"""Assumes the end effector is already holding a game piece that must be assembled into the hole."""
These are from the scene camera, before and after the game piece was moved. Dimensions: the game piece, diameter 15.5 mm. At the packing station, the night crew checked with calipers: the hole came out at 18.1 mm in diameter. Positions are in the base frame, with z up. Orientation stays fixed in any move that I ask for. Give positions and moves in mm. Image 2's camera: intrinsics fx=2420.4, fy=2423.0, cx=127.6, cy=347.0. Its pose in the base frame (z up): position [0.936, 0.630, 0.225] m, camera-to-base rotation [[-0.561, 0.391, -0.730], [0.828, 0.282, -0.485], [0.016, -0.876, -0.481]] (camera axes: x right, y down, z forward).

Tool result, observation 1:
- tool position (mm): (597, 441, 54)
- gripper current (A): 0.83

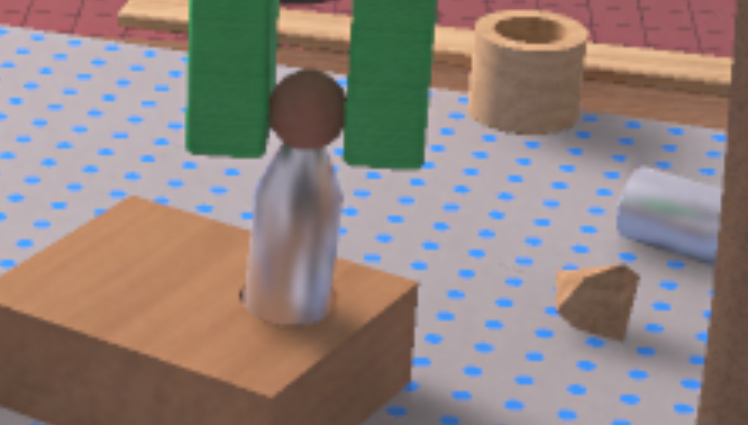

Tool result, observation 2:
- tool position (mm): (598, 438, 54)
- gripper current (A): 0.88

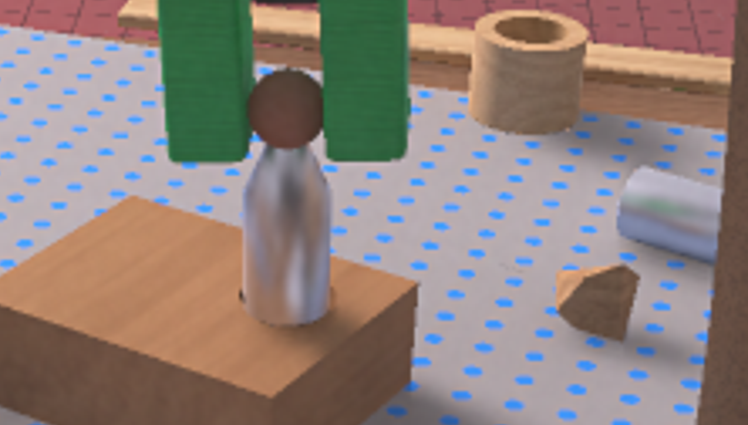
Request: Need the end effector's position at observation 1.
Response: (597, 441, 54)
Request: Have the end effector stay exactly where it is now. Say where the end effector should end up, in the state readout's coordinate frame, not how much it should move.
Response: (598, 438, 54)
